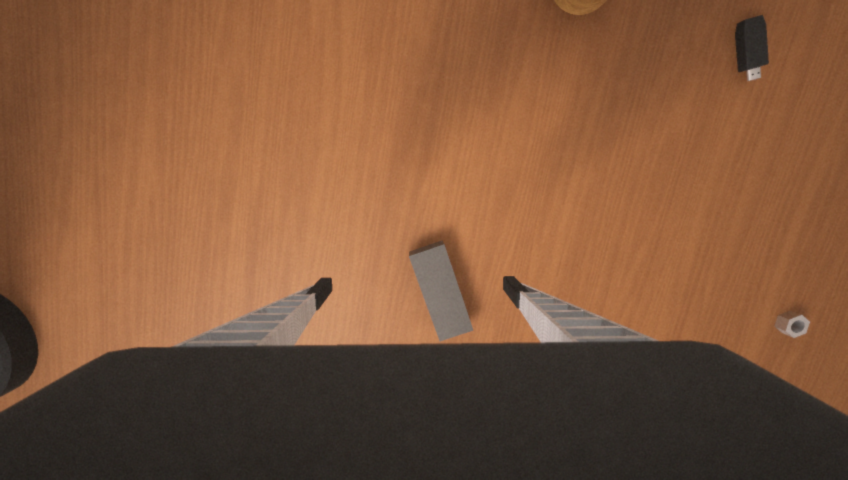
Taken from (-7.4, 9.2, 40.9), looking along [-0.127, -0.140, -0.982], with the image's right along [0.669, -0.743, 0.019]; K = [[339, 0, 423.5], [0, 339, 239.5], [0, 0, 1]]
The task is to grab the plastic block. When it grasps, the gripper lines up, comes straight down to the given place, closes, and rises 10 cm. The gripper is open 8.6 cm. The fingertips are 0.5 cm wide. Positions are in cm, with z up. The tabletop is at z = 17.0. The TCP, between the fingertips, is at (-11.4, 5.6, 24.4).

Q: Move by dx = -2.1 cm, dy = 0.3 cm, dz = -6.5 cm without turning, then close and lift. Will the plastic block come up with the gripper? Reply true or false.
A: false
